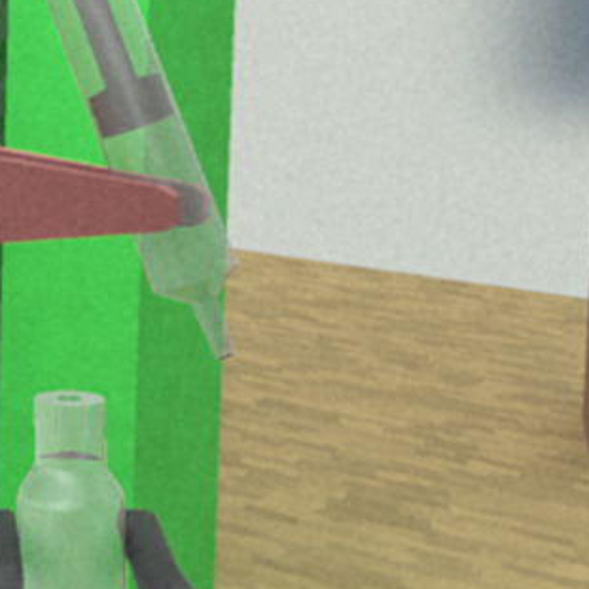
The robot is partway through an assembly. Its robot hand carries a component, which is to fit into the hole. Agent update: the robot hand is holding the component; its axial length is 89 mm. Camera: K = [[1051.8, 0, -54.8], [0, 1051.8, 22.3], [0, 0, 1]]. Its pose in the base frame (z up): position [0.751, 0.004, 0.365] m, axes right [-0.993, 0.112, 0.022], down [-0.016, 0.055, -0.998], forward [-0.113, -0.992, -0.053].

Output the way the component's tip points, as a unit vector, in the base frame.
[-0.30, 0.32, -0.90]
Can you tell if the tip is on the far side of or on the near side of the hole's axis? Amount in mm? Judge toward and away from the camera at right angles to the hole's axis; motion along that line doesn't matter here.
near side, 10.5 mm
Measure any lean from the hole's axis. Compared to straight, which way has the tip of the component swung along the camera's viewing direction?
Toward the camera
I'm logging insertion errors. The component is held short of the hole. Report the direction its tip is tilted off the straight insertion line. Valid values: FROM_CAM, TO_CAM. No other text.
TO_CAM
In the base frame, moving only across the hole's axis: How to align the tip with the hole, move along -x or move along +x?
+x
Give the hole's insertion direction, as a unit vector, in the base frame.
[0.00, 0.19, -0.98]
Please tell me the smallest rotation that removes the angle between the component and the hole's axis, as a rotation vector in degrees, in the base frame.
[-8, -17, -3]
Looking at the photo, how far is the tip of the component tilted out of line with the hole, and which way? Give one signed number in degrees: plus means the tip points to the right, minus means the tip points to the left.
19°
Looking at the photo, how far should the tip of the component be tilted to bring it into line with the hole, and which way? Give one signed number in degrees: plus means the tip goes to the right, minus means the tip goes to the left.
-19°
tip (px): (225, 356)
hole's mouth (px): (69, 398)
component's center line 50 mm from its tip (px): (99, 23)
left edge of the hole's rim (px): (55, 397)
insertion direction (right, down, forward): [0.00, 0.99, -0.14]
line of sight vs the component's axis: 82 deg
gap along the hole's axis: 8.4 mm
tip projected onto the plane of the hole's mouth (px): (227, 420)
